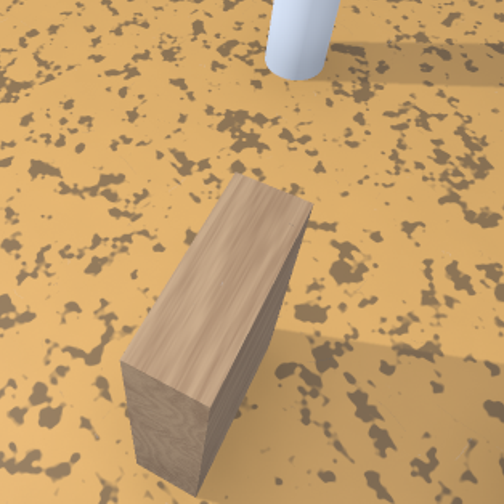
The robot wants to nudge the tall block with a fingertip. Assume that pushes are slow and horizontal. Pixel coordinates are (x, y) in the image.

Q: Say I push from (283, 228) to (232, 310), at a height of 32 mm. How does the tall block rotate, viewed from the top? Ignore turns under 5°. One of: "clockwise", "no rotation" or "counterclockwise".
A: no rotation
